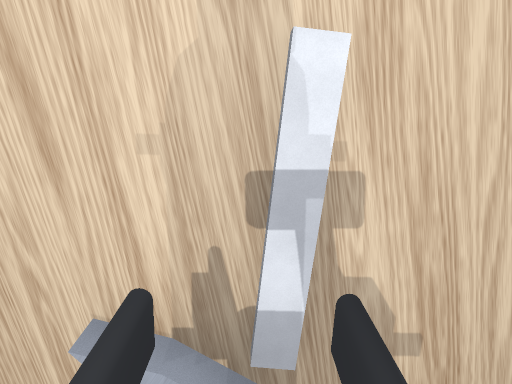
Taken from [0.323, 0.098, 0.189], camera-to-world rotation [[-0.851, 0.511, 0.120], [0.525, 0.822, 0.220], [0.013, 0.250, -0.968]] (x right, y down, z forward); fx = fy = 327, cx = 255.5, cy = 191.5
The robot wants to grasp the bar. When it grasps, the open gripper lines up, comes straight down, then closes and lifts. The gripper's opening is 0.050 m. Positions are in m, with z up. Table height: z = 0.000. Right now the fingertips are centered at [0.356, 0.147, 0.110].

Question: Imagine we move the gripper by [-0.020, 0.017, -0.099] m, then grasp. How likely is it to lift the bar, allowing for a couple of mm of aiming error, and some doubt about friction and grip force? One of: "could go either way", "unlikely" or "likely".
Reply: could go either way

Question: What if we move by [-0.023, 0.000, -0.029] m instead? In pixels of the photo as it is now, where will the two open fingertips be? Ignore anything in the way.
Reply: [229, 240] and [369, 245]

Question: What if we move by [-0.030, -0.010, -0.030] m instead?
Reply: [232, 206] and [374, 210]

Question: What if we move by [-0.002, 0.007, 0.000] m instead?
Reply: [174, 337] and [349, 341]

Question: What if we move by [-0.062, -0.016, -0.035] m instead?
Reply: [300, 141] and [442, 146]

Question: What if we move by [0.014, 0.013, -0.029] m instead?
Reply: [167, 316] and [298, 319]

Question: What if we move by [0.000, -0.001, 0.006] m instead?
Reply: [145, 331] and [335, 335]
